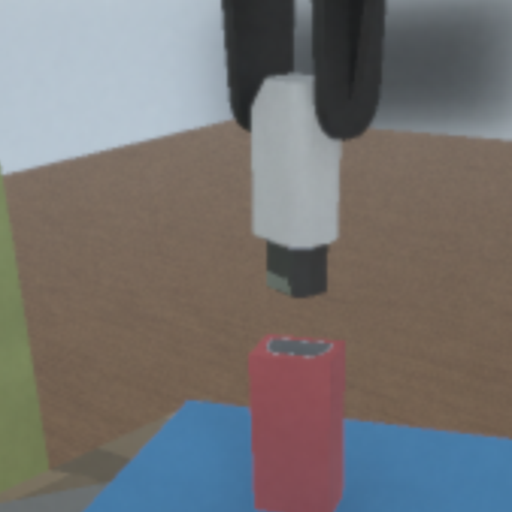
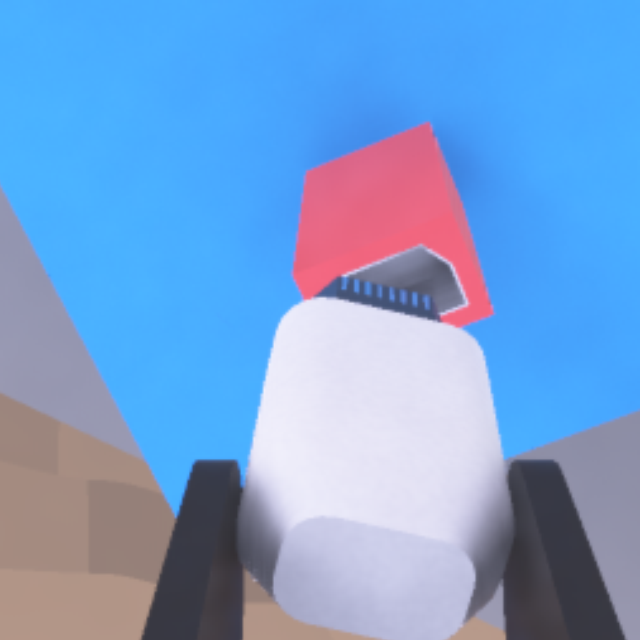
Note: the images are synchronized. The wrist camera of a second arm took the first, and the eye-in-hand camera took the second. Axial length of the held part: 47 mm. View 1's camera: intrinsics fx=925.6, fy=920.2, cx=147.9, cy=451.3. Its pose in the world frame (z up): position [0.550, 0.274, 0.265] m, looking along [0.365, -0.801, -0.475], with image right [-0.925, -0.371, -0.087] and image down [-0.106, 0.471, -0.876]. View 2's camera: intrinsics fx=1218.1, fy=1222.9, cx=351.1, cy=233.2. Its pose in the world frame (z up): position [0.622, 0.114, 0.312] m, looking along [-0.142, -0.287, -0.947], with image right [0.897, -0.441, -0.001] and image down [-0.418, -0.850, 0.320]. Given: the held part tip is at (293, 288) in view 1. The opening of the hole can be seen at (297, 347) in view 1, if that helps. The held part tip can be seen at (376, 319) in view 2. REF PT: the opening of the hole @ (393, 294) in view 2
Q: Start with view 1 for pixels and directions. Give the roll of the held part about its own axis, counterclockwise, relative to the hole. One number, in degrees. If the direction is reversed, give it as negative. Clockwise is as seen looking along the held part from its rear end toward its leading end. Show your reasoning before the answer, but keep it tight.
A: Across its leading end, its midline runs from (279, 292) to (307, 285)
Matched to the hole, that would run from (288, 294) to (298, 283)
So it's rolled about 36° clockwise
Answer: -36
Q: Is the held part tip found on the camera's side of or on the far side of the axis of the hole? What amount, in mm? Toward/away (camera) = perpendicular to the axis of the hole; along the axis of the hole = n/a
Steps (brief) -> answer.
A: View 1: leading end at (293, 288), hole at (297, 347)
View 2: leading end at (376, 319), hole at (393, 294)
Let g be the gap along the axis, d the offset away from view 1's camera, and s the offset to the right in view 1
s ≈ -0.7 mm
In view 1 it looks 14.0 mm out along the axis: 0.92 g + 0.38 d = 14.0
In view 2 it looks 2.5 mm out along the axis: 0.37 g + 0.76 d + 0.53 s = 2.5
Solving: g = 17.1 mm, d = -4.5 mm
Answer: 4.5 mm to the camera's side
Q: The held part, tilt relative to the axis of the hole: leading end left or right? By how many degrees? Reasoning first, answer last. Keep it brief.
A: Leading end at (293, 288)
30 mm back along its center line: (295, 159)
If it were straight, that would be at (291, 159)
The difference has a component of 3.1 px right
At about 4.59 px/mm, that's 3.1 / 4.59 = 0.7 mm
Its rear end leans asin(0.7 / 30) = 1° that way, so its leading end points left
Answer: 1° left
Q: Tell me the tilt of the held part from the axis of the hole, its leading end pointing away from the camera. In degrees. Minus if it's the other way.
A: +1
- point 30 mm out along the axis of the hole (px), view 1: (295, 229)
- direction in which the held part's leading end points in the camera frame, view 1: [0.07, 0.87, 0.49]
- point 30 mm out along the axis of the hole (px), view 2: (403, 408)
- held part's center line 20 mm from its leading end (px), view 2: (375, 406)
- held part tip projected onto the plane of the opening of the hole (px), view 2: (373, 264)
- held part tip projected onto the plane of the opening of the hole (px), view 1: (294, 355)
